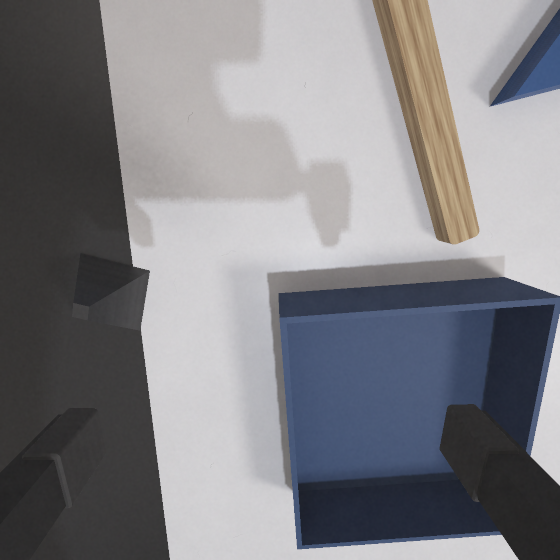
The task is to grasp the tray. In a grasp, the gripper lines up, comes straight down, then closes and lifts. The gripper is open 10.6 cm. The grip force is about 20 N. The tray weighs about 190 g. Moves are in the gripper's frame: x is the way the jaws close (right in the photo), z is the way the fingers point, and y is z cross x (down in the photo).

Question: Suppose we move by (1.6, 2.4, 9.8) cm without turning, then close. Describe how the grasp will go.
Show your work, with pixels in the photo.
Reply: Open fingertips: (217, 345) and (378, 345)
Their height above the table: 2.9 cm
Way in: clear.
The fingers overlap it by 1.6 cm from their tips.
Width at the pads: 0.4 cm
Once gripped, the pads press on it head-on.
Weight: about 190 g
Center of mass: (394, 407), 10.4 cm horizontally from the middle of where it's gripped
The pads can hold that.
Answer: It's held firmly, and lifts cleanly.
